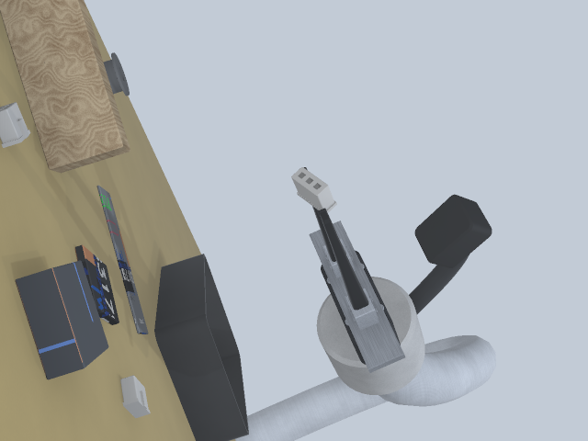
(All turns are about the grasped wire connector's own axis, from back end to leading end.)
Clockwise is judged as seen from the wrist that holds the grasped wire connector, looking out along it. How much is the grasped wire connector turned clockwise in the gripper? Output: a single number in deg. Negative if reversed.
24
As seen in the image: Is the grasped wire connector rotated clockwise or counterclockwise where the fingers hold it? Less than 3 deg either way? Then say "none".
Counterclockwise
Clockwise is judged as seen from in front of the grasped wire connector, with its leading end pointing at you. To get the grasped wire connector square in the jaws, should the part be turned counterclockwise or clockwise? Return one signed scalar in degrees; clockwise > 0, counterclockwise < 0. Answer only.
24
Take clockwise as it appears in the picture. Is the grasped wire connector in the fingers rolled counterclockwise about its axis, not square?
Yes
